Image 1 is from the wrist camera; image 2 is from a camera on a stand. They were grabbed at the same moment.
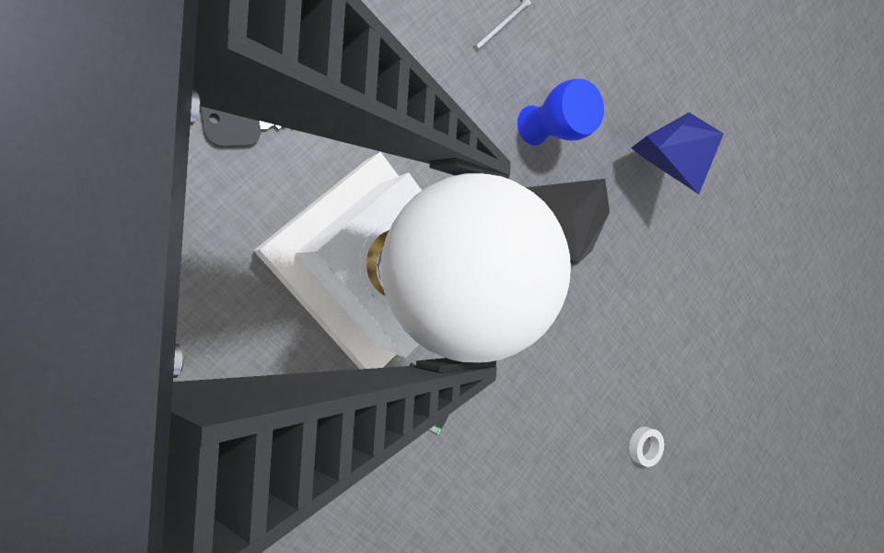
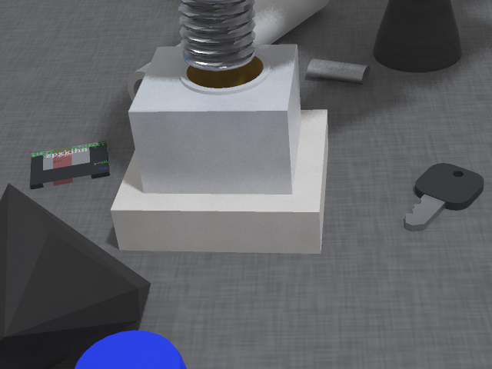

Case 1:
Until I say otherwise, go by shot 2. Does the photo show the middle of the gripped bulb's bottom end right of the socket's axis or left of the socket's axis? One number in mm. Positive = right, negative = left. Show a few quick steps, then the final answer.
Leading end at [218, 56], socket at [224, 69]
Gap along the axis ≈ 5.0 mm
Pushed straight in, it lands at [220, 69]
Its miss has a component of 4.7 px left
Scale that way ≈ 2.86 px/mm
Offset = 4.7 / 2.86 = 1.6 mm
Answer: -1.6

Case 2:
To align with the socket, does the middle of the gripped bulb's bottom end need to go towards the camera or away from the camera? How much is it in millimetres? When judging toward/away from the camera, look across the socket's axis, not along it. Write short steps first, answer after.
Shot 2: leading end at [218, 56], socket at [224, 69]
Shot 1: leading end at [408, 267], socket at [400, 264]
Let g be the gap along the axis, d the offset away from shot 2's camera, and s the offset to the right in shot 2
s ≈ -1.6 mm
In shot 2 it looks 4.6 mm out along the axis: 0.89 g + 0.46 d = 4.6
In shot 1 it looks 1.2 mm across the axis (down is positive): 0.79 d - 0.61 s = 1.2
Solving: g = 5.0 mm, d = 0.3 mm
Answer: 0.3 mm towards

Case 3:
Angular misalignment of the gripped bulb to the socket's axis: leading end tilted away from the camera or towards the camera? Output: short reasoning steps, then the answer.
Leading end at [218, 56]
10 mm back along its center line: [217, 29]
If it were straight, that would be at [215, 29]
The difference has a component of 0.6 px away from the camera
At about 1.27 px/mm, that's 0.6 / 1.27 = 0.5 mm
Its rear end leans asin(0.5 / 10) = 3° that way, so its leading end points towards the camera
Answer: Towards

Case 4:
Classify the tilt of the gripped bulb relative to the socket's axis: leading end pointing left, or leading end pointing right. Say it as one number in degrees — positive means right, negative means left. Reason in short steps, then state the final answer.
Leading end at [218, 56]
10 mm back along its center line: [217, 29]
If it were straight, that would be at [215, 29]
The difference has a component of 2.0 px right
At about 2.95 px/mm, that's 2.0 / 2.95 = 0.7 mm
Its rear end leans asin(0.7 / 10) = 4° that way, so its leading end points left
Answer: -4
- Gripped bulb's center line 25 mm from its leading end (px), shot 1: [433, 267]
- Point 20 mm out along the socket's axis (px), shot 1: [423, 264]
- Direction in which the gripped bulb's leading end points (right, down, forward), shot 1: [-0.38, -0.03, 0.92]
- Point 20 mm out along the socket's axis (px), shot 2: [219, 15]
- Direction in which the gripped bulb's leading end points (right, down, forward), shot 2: [0.02, 0.84, 0.55]
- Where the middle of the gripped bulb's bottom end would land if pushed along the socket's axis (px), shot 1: [403, 267]
